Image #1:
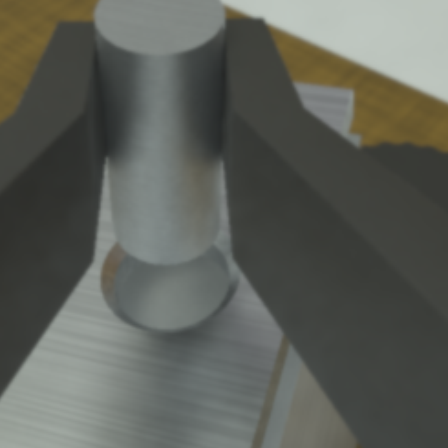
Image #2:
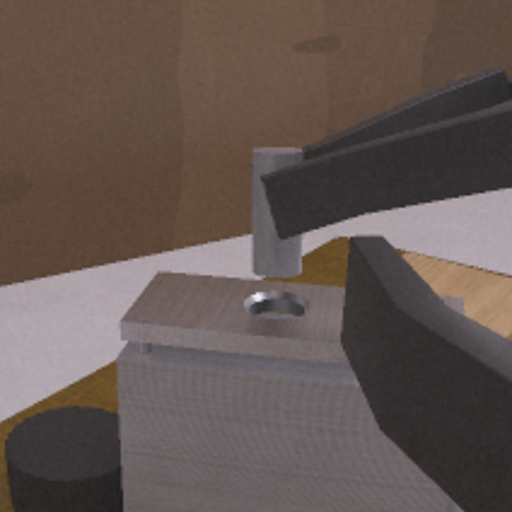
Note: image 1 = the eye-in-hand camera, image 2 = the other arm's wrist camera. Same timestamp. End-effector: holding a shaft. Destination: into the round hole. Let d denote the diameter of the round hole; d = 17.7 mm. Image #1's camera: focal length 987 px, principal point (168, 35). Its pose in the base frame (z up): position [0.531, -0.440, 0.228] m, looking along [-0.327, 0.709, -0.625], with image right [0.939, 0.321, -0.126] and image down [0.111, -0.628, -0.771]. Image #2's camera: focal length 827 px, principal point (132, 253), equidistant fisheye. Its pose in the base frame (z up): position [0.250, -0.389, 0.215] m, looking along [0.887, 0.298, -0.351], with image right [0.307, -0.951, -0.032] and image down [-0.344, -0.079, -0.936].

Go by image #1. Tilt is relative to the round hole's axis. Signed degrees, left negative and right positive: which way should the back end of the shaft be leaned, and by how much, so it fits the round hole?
-6°
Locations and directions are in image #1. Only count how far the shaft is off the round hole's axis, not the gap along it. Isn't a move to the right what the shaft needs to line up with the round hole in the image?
No
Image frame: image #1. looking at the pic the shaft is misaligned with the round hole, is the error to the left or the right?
to the right
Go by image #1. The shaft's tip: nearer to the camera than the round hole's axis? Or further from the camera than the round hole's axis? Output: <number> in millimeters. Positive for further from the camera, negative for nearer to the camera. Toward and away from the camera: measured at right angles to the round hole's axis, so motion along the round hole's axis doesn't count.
0
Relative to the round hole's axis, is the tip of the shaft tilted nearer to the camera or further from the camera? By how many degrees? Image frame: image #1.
1° further
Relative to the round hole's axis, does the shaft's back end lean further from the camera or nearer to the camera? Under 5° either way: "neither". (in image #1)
neither
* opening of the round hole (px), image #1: (170, 271)
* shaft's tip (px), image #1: (166, 220)
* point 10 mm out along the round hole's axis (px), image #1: (161, 228)
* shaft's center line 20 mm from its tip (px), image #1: (163, 119)
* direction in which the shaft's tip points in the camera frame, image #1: [0.02, 0.78, 0.63]
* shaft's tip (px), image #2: (277, 270)
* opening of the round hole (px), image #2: (277, 304)
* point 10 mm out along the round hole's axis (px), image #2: (278, 275)
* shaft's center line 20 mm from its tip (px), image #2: (277, 207)
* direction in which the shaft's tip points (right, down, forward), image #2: [0.03, 0.97, 0.25]
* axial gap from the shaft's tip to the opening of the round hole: 11 mm
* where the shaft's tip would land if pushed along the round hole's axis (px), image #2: (275, 303)
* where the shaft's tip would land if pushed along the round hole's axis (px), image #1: (175, 269)
